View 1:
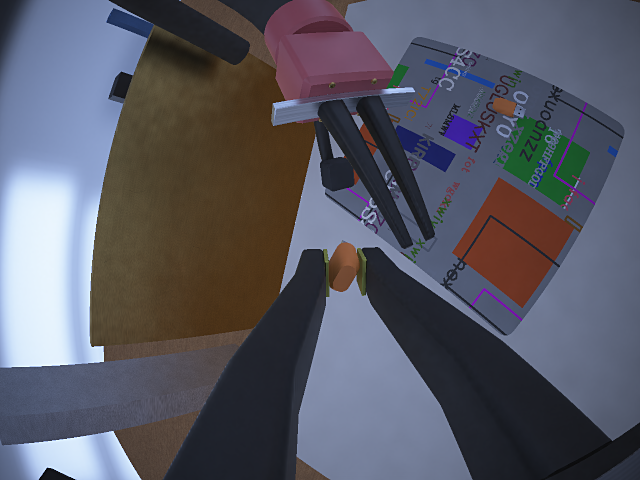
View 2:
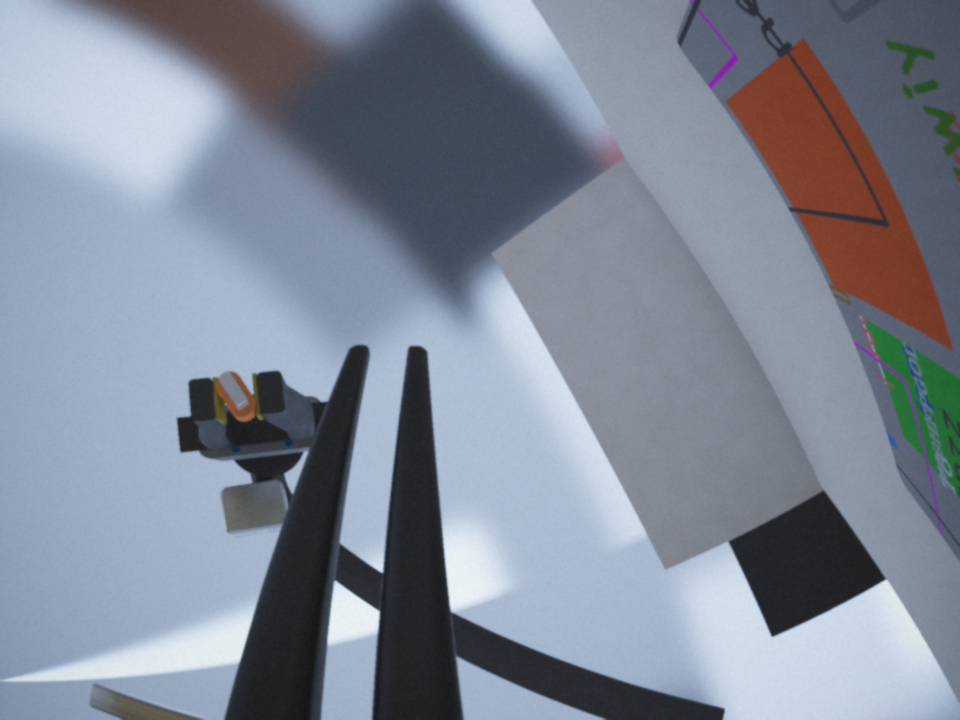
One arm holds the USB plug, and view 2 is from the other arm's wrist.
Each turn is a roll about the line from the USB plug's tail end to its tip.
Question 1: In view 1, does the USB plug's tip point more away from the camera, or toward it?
Away
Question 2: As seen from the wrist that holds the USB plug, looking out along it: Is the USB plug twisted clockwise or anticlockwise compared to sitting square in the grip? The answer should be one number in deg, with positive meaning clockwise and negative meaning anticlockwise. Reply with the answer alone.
29
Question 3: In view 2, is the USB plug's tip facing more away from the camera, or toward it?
Toward
